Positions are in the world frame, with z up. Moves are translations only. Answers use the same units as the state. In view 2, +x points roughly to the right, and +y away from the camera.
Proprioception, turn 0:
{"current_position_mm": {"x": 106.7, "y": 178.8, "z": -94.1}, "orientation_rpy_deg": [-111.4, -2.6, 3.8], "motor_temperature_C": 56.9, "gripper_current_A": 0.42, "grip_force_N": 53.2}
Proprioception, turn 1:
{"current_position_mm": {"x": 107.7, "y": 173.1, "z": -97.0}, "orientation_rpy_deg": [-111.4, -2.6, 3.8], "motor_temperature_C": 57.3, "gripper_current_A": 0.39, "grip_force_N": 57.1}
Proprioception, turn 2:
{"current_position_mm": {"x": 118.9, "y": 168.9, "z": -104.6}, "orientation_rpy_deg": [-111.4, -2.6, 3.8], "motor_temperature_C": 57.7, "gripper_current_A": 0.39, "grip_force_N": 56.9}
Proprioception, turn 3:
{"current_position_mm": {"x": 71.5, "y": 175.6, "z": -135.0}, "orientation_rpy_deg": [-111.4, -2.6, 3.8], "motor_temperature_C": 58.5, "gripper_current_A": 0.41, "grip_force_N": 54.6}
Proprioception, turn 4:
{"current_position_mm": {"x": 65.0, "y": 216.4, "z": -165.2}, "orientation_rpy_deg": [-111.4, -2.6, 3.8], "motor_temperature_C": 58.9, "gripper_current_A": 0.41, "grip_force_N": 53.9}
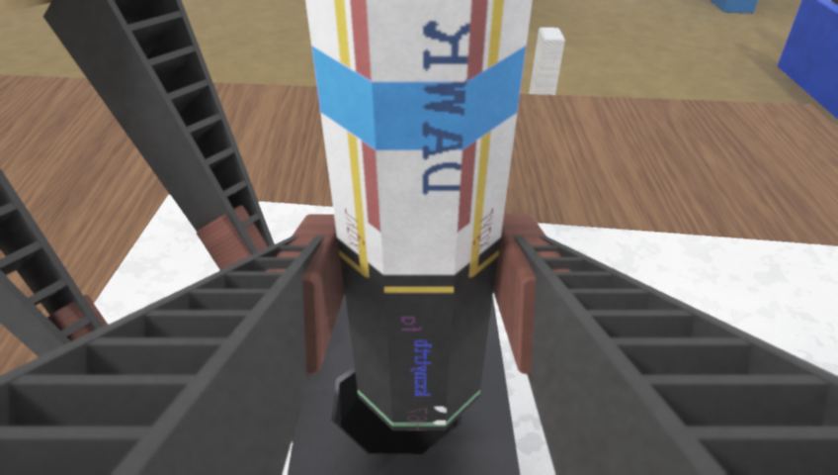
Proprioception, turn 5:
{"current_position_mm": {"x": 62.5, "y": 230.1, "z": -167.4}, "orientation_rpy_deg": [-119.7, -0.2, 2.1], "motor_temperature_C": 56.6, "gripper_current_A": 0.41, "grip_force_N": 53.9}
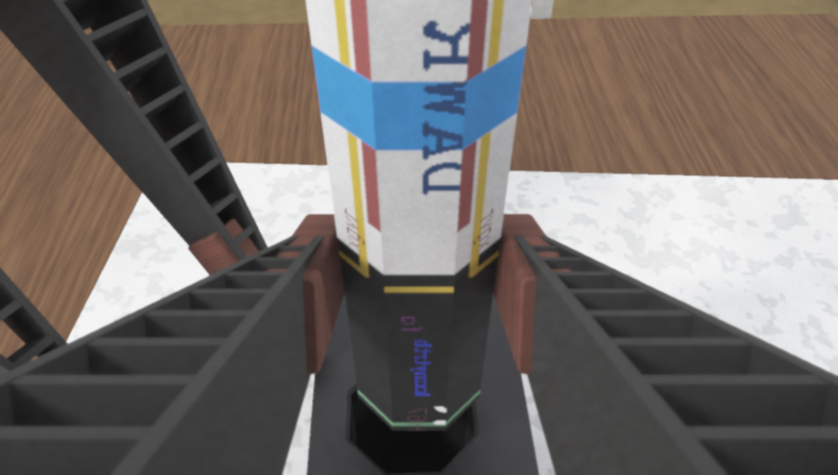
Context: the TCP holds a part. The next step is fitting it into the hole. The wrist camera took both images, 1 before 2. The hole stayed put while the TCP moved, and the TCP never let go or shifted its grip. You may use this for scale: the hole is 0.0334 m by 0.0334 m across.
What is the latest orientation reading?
[-119.7, -0.2, 2.1]
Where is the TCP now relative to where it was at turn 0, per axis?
{"x": -44.2, "y": 51.3, "z": -73.3}
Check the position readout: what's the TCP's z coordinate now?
-167.4 mm
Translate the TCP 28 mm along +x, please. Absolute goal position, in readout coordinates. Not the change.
{"x": 90.5, "y": 230.1, "z": -167.4}
